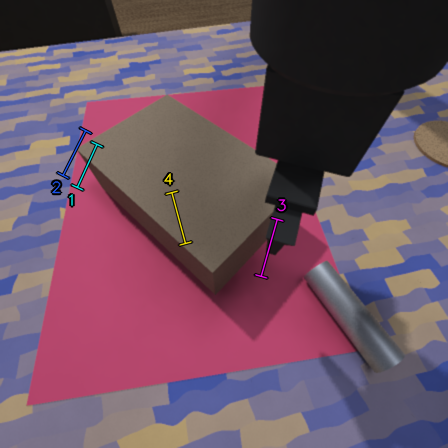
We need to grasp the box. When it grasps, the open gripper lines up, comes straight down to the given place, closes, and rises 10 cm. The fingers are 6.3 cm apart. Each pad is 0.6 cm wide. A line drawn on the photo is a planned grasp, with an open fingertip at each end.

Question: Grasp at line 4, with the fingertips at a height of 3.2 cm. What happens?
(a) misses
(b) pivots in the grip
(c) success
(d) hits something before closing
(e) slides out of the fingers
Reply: d
